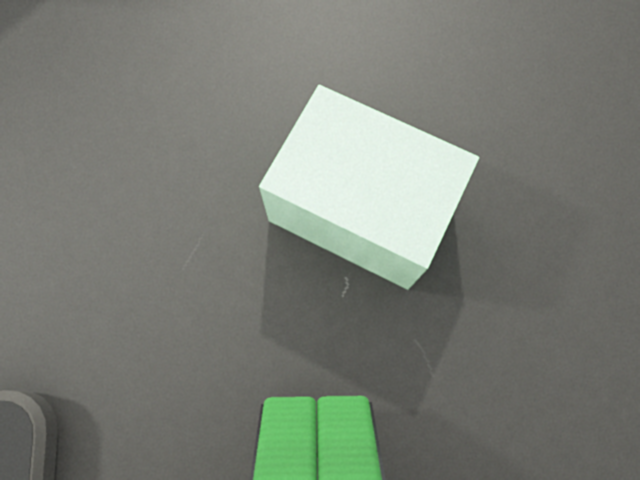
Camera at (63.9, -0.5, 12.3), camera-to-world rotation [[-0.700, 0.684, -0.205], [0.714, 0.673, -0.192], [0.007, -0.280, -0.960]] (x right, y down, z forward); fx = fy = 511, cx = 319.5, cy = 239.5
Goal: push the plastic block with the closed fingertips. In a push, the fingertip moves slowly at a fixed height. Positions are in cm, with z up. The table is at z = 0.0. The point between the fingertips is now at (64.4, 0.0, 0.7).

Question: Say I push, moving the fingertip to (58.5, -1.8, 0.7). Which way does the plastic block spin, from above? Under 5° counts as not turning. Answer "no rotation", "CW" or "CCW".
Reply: CCW

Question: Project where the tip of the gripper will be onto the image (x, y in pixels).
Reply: (432, 188)

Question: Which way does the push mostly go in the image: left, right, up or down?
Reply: up

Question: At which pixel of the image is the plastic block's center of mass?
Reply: (365, 191)
